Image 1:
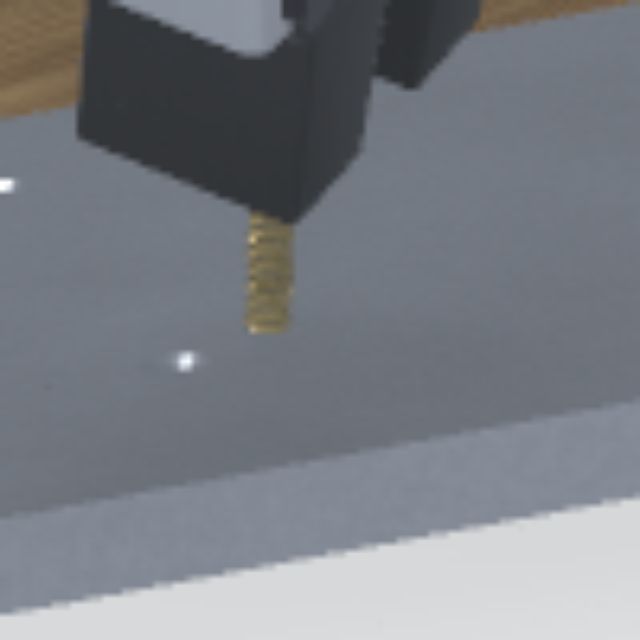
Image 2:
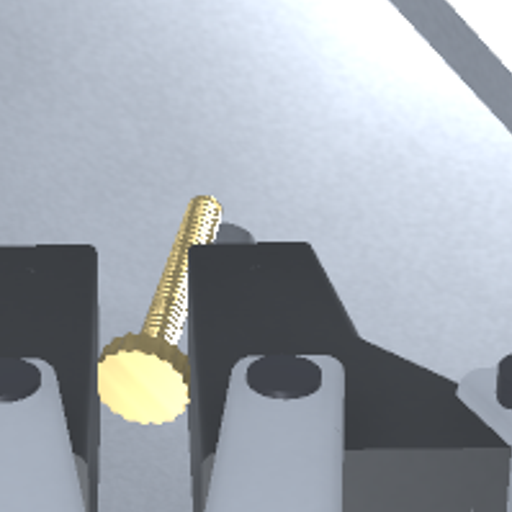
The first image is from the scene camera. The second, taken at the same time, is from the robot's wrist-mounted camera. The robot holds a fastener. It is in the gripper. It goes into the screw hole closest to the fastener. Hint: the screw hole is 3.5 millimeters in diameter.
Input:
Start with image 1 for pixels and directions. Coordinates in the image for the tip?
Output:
(267, 325)

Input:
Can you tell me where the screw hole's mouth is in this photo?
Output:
(171, 365)

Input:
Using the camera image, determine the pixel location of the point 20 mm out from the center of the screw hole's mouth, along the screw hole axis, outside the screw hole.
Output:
(130, 48)

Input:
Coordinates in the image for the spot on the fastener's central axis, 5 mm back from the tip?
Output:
(271, 248)

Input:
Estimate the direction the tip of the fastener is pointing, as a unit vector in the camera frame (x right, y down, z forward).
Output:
[0.01, 0.90, 0.44]

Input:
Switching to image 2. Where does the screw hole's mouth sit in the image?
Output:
(229, 241)

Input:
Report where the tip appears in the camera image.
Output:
(205, 208)

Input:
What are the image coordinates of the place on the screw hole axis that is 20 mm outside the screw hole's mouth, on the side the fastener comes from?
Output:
(173, 431)

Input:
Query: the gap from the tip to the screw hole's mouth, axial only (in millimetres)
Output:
2

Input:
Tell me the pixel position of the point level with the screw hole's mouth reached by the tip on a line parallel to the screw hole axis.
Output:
(211, 189)

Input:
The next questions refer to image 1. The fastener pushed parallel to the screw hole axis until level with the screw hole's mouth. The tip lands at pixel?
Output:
(272, 359)

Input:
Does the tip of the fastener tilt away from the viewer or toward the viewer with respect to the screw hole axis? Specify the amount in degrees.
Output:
6.2 degrees away

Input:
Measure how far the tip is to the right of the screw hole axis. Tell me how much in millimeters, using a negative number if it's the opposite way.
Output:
6

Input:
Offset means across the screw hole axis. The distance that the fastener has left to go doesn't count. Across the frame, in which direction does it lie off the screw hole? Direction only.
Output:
right

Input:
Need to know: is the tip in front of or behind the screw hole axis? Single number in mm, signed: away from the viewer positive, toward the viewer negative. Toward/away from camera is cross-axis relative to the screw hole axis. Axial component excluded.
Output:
-2

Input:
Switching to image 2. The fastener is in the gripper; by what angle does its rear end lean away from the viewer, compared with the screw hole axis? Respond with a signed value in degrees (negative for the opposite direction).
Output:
-10.7

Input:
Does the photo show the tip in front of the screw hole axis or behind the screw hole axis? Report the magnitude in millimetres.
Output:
6 mm in front

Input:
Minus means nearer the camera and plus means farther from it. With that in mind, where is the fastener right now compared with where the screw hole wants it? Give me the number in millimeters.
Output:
-6 mm
